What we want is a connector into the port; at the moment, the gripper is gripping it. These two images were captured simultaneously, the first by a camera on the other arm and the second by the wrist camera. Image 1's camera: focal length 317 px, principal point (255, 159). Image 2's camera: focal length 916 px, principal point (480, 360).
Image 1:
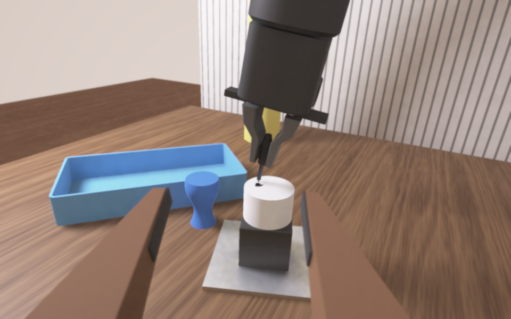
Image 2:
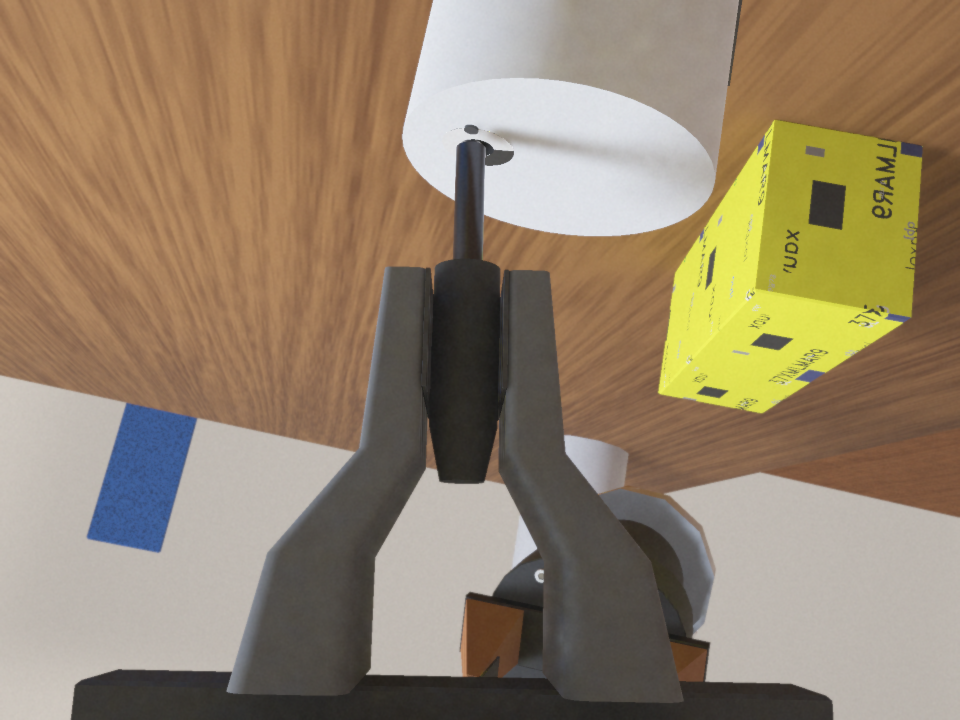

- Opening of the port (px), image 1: (257, 184)
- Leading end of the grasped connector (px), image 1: (258, 179)
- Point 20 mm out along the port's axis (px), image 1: (258, 163)
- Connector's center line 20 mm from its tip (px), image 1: (262, 160)
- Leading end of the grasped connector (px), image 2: (470, 144)
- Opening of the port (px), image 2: (478, 147)
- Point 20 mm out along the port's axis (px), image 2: (450, 277)
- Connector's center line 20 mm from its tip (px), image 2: (467, 284)
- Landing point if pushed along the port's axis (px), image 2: (473, 130)
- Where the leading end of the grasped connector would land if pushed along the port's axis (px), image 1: (258, 181)
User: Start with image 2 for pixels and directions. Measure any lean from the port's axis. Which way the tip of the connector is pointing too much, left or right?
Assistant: It points too much to the left.
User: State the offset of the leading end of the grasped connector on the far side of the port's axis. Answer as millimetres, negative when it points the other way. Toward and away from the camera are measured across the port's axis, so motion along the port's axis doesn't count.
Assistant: -4
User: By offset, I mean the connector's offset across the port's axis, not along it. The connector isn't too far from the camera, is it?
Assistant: No, it isn't.
